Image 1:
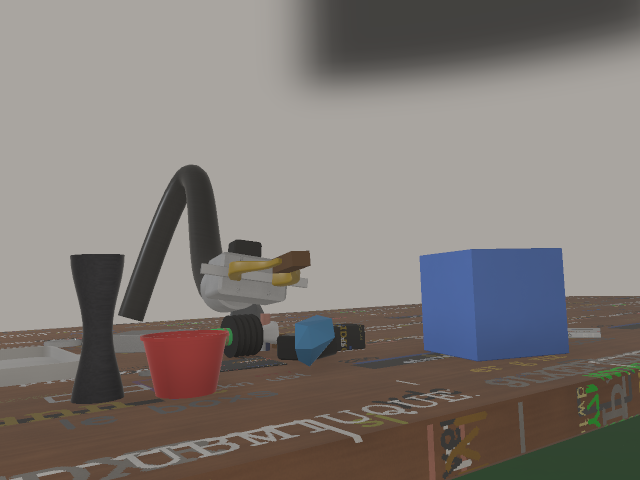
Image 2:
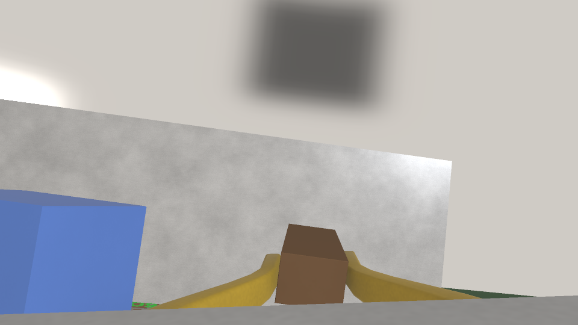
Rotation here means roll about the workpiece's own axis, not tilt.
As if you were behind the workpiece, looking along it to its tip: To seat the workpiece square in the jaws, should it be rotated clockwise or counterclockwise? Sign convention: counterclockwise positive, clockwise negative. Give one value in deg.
10
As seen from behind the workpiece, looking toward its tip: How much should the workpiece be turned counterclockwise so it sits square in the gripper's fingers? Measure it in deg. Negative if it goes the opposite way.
10
